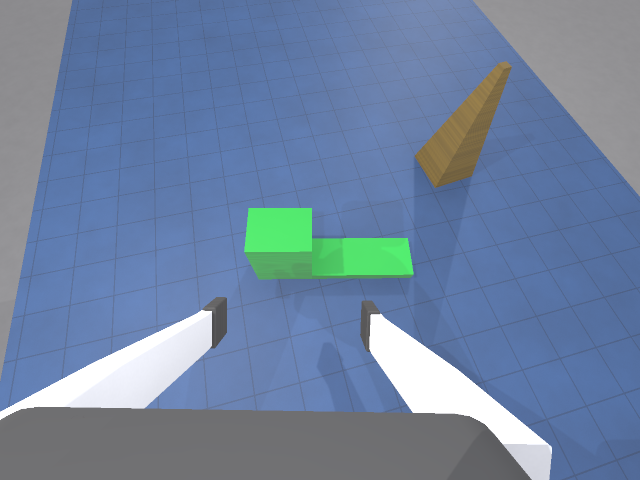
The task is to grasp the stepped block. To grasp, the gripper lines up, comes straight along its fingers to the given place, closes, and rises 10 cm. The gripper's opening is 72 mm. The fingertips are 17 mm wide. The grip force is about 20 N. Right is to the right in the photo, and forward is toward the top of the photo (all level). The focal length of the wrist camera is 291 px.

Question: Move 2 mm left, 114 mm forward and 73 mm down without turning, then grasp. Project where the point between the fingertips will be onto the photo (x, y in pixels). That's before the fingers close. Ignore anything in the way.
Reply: (300, 207)

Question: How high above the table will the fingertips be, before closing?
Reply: 51 mm

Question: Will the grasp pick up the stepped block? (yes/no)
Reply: no
